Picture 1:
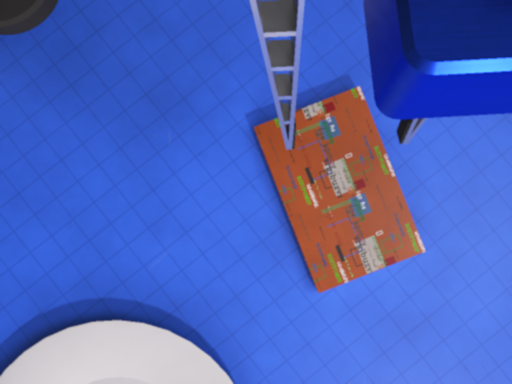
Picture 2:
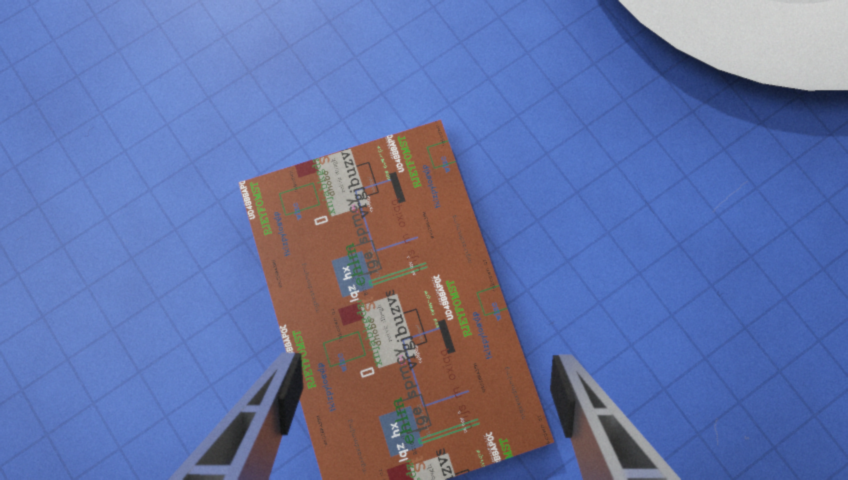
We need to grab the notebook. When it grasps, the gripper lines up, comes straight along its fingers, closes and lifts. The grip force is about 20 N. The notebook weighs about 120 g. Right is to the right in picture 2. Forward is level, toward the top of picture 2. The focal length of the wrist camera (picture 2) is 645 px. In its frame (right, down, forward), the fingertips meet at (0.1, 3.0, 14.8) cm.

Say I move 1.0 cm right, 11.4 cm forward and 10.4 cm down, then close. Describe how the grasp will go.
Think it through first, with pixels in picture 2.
Open fingertips: (382, 92) and (518, 93)
Their height above the table: 1.8 cm
Way in: clear.
Between the pads: nothing. They close 0.8 cm to the side of it.
Answer: The fingers miss it, and close on air.

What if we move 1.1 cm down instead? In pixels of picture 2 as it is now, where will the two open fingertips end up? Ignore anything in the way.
(311, 369) and (542, 371)

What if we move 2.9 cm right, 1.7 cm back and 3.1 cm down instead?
(429, 431) and (638, 433)

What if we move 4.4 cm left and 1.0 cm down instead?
(131, 370) and (363, 371)

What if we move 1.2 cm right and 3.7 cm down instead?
(367, 369) and (566, 370)

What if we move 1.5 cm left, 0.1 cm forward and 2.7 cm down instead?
(264, 367) and (475, 368)

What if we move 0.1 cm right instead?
(307, 370) and (555, 372)
